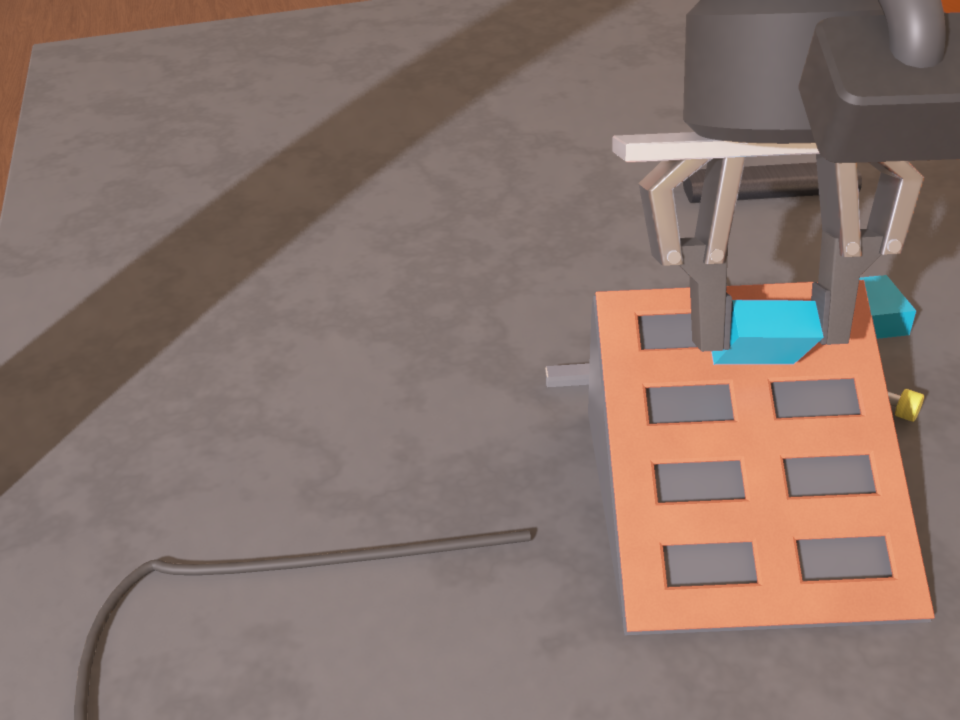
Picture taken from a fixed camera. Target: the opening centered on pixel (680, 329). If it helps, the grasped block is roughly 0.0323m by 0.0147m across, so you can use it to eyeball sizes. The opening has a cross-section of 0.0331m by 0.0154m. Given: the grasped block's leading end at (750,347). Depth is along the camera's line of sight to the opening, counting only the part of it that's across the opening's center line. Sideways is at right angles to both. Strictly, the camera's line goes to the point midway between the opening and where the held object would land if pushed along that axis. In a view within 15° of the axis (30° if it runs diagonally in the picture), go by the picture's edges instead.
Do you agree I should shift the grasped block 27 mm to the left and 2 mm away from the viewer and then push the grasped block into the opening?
No. Swing the grasped block's back end 9 deg to the left and 5 deg toward the viewer, pivoting on its leading end. Then make that move, and push it straight in.
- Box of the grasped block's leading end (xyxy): [707, 329, 793, 364]
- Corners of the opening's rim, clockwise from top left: (637,313), (719,310), (724,345), (641,348)
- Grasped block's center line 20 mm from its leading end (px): (772,324)
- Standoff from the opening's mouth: 13 mm
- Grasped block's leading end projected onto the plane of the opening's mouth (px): (743,360)
